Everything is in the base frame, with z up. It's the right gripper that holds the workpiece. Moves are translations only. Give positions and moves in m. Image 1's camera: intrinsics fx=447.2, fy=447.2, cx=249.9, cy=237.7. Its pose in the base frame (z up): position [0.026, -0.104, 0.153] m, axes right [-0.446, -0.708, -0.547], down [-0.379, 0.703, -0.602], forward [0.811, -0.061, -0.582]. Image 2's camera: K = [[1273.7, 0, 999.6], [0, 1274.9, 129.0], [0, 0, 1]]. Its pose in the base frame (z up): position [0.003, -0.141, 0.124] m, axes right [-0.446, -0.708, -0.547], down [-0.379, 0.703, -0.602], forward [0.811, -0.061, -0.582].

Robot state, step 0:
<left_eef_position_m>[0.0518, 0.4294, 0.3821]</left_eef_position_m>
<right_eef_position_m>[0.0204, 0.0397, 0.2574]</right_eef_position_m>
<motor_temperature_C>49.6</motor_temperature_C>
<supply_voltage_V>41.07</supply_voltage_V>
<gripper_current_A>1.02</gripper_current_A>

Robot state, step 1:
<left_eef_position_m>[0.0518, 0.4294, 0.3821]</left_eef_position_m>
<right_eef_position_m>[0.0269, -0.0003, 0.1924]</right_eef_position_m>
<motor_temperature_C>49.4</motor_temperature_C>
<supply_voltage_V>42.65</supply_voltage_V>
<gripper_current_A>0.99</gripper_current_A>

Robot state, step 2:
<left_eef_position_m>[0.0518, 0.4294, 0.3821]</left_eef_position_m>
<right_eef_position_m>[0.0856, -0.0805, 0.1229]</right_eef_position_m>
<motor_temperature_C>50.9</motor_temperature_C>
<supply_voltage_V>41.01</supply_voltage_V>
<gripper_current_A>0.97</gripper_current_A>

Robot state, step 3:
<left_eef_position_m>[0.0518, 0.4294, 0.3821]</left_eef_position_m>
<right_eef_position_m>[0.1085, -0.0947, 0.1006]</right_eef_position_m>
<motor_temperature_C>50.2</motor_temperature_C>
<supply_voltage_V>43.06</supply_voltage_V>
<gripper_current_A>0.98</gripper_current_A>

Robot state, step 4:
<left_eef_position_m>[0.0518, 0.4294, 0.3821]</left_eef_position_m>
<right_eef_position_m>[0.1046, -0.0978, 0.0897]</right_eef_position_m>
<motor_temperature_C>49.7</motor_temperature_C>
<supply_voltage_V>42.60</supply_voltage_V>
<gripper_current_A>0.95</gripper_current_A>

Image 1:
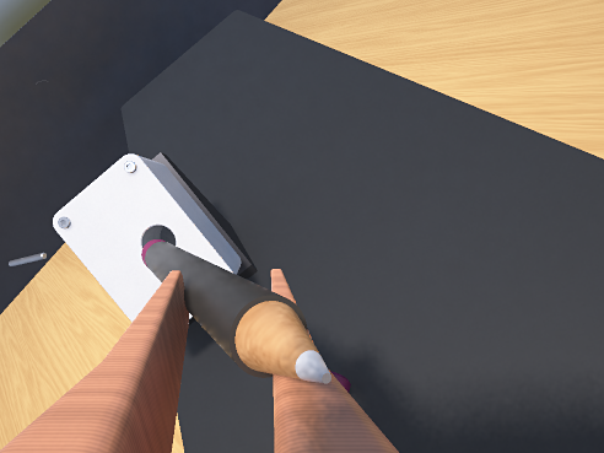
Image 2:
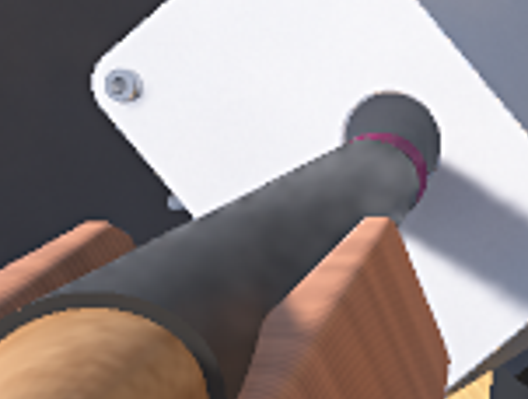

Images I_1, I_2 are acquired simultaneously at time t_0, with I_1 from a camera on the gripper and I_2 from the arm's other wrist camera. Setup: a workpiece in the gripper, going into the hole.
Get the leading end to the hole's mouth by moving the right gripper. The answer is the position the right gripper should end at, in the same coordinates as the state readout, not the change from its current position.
[0.1089, -0.1015, 0.0908]
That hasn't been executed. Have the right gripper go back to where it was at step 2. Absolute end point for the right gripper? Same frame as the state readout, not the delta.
[0.0856, -0.0805, 0.1229]
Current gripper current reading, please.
0.95 A
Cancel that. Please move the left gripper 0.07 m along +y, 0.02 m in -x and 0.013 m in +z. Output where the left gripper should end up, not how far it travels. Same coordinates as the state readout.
[0.0318, 0.4994, 0.3951]
